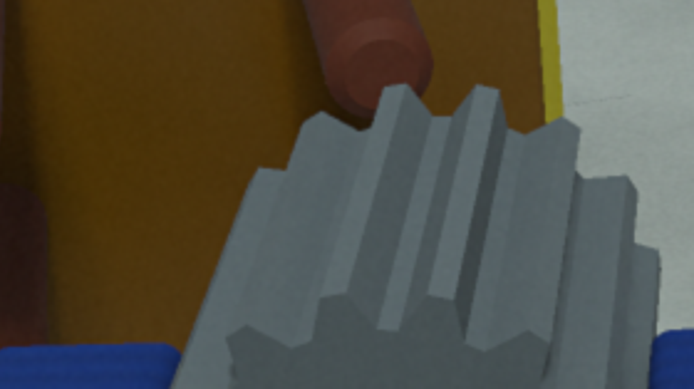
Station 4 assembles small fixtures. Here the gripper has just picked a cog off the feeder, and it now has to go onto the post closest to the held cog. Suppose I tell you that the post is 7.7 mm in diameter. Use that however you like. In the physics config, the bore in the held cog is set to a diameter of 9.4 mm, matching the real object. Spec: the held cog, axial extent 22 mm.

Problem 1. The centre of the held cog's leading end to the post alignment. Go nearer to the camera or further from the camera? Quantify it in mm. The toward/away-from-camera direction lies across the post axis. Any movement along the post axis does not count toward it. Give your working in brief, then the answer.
Leading end at (445, 275), post at (381, 74)
Gap along the axis ≈ 29.4 mm
Pushed straight on, it lands at (382, 90)
Its miss has a component of 14.8 px further from the camera
Scale that way ≈ 13.01 px/mm
Offset = 14.8 / 13.01 = 1.1 mm
Final answer: 1.1 mm nearer

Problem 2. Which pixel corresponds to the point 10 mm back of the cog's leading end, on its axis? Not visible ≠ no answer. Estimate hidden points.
(424, 371)

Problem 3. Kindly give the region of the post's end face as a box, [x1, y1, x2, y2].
[344, 39, 419, 109]

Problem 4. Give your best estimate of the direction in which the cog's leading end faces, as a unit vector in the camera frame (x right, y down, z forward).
[0.00, -0.32, 0.95]
